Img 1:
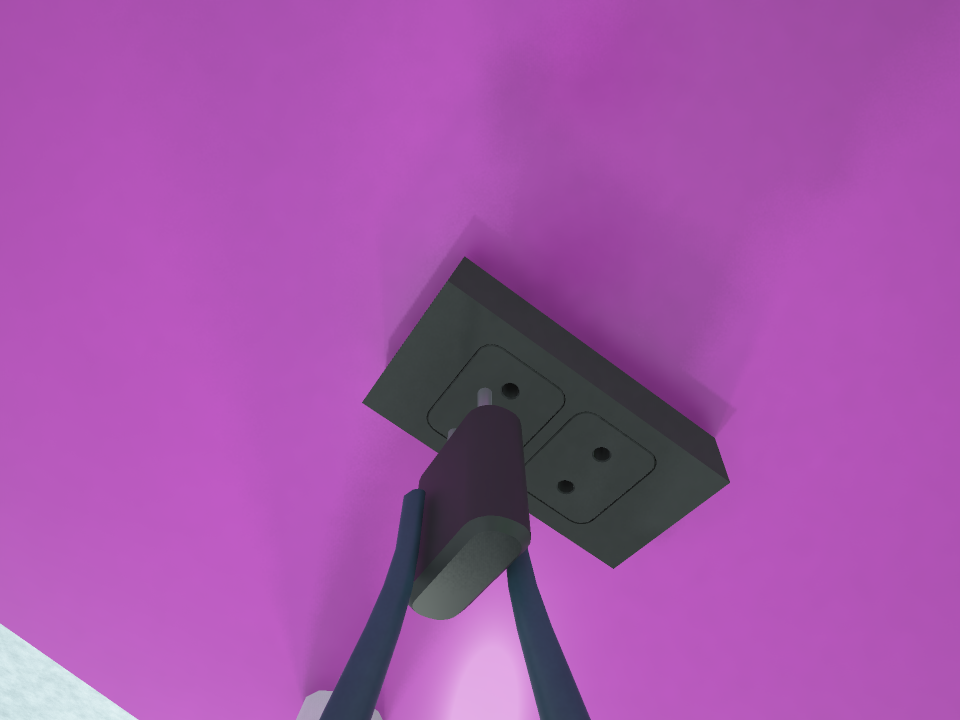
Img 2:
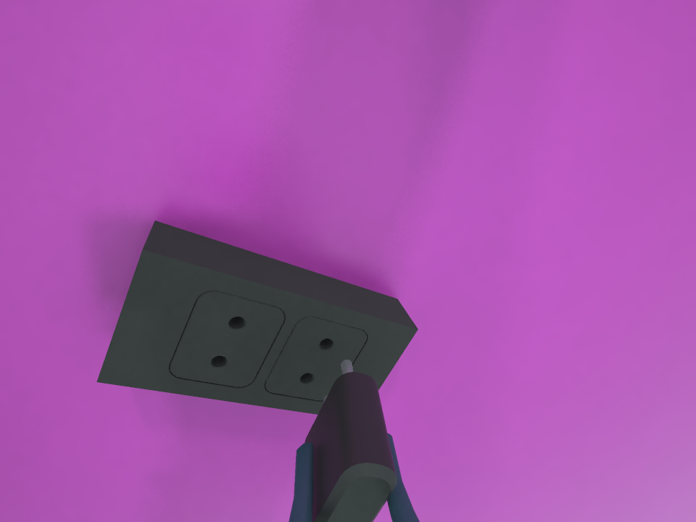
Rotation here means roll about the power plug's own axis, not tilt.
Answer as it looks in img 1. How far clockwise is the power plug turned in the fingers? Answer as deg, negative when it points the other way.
30
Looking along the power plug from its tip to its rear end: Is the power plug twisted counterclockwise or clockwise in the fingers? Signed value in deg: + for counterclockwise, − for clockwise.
30
